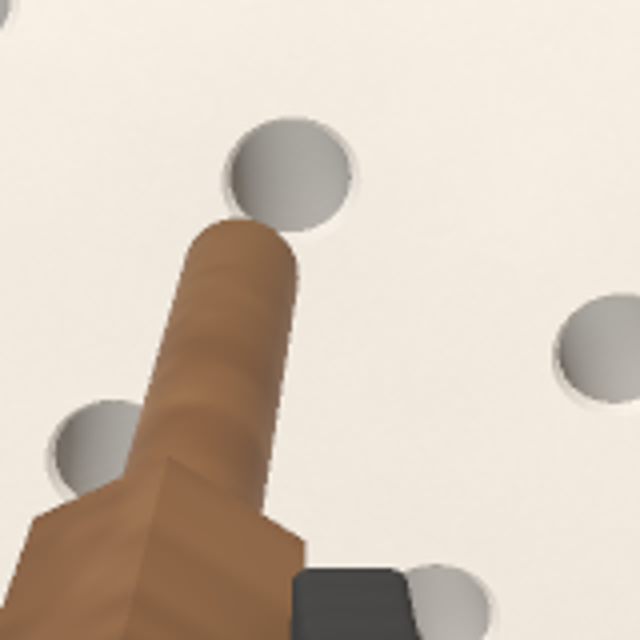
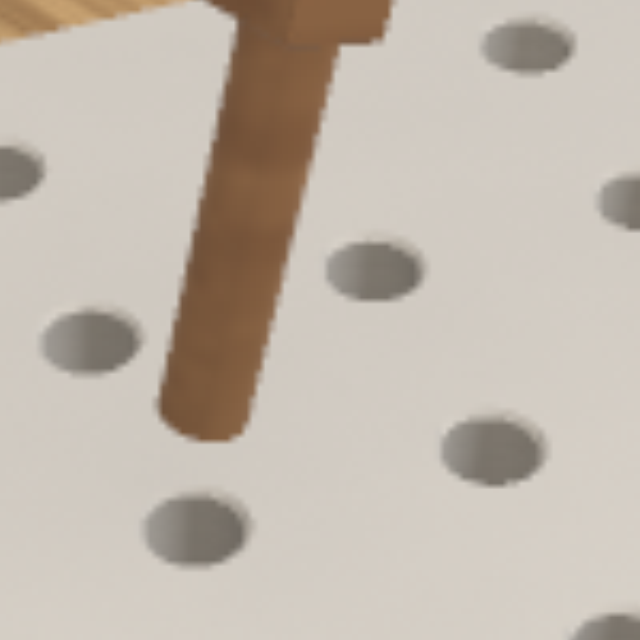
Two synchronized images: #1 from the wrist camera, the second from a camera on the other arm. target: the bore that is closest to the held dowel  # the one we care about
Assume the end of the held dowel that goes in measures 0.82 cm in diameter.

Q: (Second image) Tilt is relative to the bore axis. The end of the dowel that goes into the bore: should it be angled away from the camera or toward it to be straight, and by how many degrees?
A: Away from the camera, 4°
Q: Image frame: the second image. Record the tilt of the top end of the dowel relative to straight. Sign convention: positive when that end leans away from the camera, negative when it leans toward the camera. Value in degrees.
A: 4°
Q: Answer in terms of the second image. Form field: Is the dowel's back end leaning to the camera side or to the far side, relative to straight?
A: The back end leans 4° to the far side.
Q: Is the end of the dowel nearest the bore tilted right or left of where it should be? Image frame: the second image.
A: left
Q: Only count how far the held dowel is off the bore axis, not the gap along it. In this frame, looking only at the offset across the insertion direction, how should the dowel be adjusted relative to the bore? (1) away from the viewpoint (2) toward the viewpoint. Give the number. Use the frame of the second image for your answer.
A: 2
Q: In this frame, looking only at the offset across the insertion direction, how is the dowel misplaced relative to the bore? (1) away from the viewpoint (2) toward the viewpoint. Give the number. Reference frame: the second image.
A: 1
